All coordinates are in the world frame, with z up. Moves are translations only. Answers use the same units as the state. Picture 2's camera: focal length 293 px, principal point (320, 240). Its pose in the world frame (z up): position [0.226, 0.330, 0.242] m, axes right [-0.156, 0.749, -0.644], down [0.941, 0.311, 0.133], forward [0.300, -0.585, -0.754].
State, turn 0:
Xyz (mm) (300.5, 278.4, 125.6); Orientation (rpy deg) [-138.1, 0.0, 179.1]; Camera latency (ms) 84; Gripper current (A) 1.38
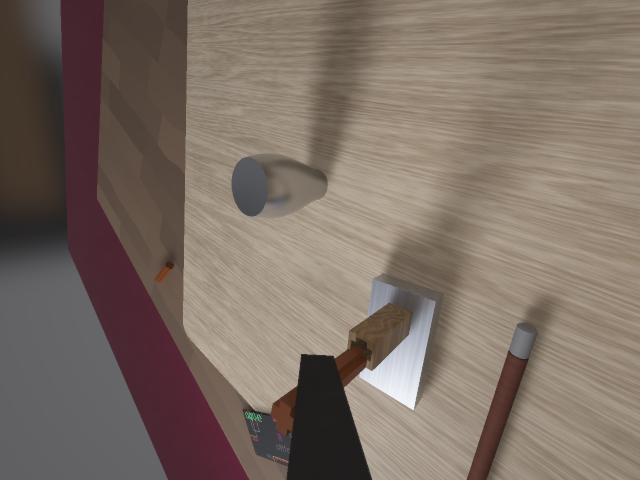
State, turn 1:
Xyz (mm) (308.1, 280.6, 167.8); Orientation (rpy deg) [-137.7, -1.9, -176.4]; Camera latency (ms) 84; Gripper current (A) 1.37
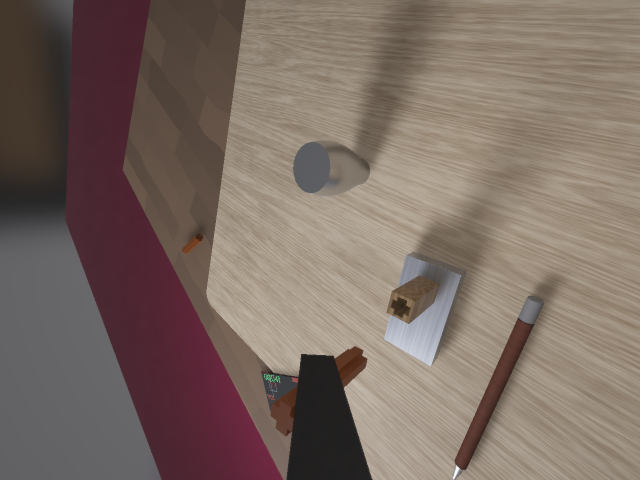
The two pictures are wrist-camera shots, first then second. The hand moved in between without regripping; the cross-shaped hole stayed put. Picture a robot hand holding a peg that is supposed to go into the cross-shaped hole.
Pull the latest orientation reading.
[-137.7, -1.9, -176.4]

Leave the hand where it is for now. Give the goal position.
(308.1, 280.6, 167.8)

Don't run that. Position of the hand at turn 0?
(300.5, 278.4, 125.6)
